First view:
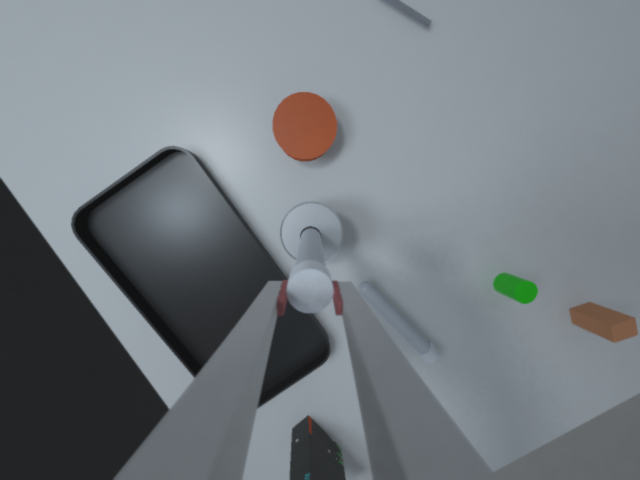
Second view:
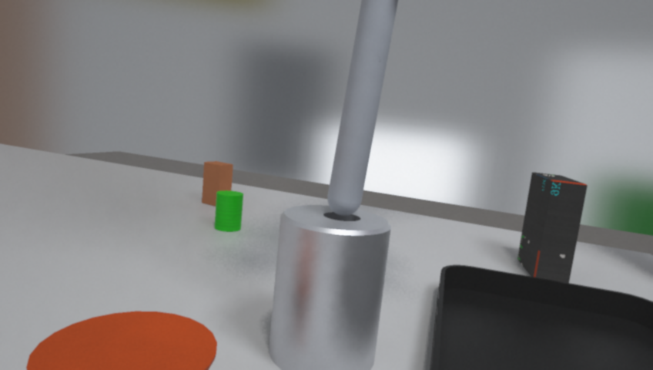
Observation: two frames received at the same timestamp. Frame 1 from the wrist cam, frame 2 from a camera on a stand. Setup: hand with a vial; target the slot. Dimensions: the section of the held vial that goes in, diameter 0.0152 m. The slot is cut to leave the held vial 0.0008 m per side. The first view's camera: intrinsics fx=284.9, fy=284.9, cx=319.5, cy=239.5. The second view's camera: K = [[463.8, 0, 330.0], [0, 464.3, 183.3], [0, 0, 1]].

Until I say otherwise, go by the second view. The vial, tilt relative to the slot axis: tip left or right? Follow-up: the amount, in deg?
left, 4 deg
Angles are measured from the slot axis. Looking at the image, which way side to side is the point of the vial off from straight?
Left
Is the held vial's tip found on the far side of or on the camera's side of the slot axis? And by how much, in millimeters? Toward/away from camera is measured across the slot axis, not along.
0 mm
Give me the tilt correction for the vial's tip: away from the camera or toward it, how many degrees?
Away from the camera, 2°
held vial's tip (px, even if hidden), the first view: (310, 236)
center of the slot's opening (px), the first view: (310, 236)
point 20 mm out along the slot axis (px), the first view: (311, 240)
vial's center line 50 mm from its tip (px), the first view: (310, 252)
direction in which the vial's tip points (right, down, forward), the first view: [-0.03, -0.20, 0.98]
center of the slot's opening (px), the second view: (342, 216)
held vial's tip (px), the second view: (341, 214)
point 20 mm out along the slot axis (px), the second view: (346, 172)
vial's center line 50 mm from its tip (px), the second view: (361, 102)
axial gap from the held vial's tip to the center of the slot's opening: 1 mm
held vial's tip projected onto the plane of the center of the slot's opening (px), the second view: (341, 216)
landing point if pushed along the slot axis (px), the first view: (310, 236)
